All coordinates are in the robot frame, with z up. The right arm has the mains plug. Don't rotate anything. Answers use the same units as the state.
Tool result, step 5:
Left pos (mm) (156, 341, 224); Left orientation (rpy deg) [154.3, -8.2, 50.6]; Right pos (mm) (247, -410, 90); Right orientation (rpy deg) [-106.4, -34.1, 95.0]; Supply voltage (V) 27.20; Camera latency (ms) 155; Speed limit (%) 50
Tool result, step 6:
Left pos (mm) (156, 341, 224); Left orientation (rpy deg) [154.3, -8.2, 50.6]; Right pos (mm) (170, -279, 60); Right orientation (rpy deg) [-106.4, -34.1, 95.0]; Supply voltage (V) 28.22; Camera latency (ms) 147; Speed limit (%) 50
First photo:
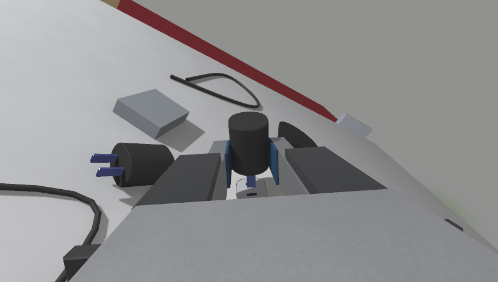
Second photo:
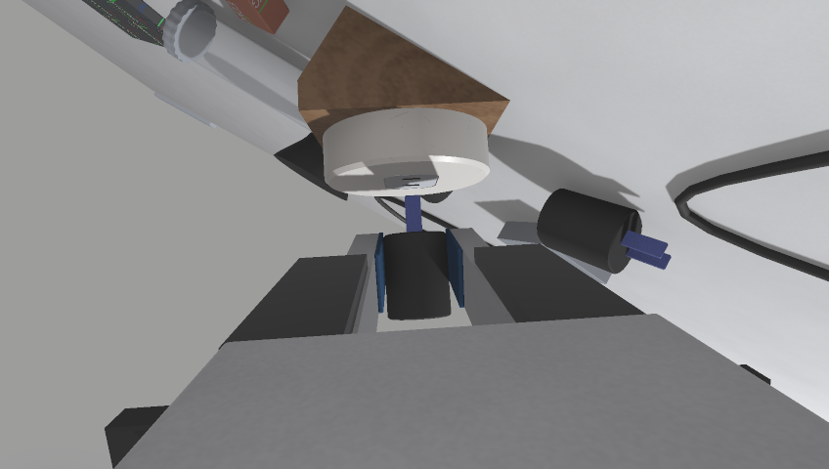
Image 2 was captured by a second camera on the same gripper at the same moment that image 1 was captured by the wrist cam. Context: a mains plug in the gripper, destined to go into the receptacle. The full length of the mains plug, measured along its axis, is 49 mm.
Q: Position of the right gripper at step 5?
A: (247, -410, 90)
